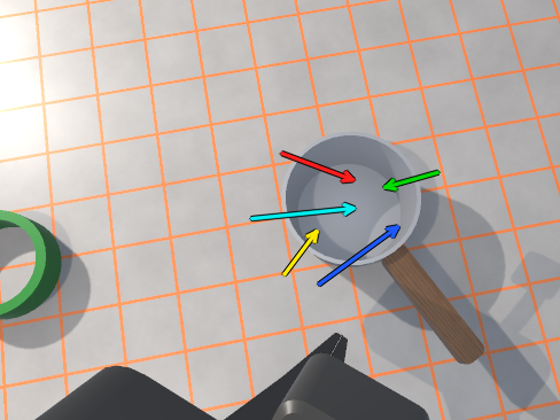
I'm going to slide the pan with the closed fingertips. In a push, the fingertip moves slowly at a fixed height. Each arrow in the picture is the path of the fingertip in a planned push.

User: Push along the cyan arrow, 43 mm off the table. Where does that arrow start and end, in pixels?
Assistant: From [251, 218] to [353, 208]

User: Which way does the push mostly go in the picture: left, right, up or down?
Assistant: right

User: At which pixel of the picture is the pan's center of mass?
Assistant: [355, 214]

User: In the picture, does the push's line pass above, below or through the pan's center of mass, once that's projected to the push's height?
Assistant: Through it

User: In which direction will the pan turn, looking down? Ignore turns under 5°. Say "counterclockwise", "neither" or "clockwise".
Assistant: neither
